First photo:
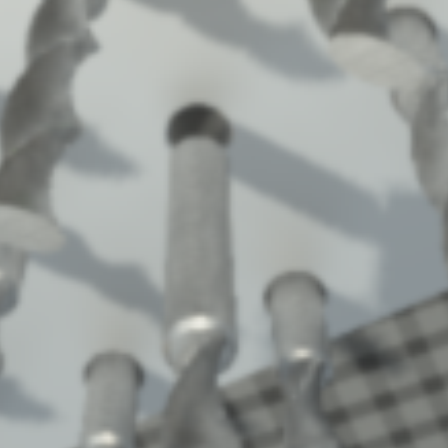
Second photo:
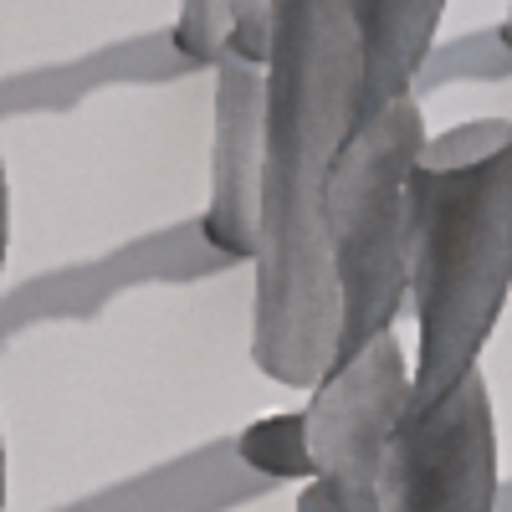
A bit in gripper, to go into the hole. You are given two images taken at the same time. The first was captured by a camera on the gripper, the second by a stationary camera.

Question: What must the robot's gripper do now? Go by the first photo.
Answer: It's lined up and straight, so push it straight in.
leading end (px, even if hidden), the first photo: (198, 160)
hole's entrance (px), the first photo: (198, 134)
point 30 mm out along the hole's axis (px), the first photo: (198, 233)
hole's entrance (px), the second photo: (292, 441)
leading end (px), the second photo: (300, 363)
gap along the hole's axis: 9.2 mm
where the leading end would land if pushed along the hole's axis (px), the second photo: (294, 442)
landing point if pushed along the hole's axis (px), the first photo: (198, 132)
